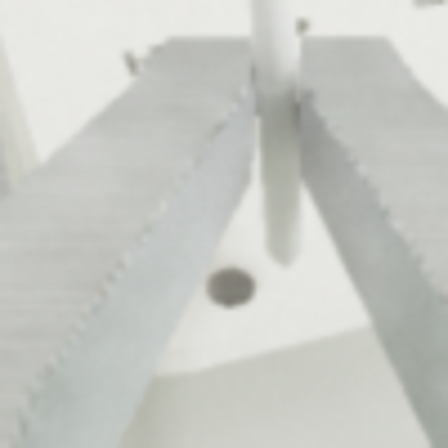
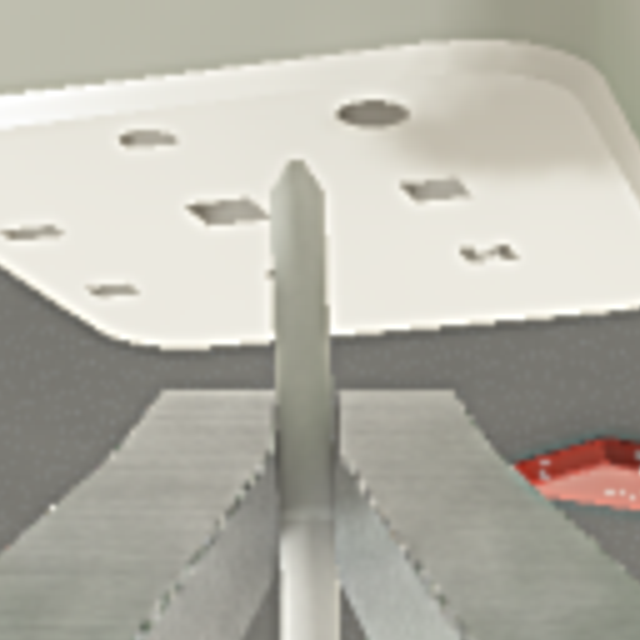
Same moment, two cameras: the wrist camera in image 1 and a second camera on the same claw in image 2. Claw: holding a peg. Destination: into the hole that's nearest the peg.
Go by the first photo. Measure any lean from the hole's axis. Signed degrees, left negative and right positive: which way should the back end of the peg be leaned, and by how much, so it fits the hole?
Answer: +2°

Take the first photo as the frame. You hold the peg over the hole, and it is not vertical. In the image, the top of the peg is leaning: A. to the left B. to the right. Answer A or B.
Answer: A

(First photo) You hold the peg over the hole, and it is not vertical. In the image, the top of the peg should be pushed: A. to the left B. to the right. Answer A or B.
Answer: B

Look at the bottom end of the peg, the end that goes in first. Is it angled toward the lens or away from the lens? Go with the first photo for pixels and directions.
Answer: toward

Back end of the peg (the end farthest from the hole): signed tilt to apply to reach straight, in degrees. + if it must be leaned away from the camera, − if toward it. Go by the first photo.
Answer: -2°

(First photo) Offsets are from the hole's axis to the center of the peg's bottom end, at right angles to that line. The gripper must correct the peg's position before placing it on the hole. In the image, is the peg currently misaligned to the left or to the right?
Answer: To the right

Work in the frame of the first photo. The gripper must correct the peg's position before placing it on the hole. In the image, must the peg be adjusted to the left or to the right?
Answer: To the left
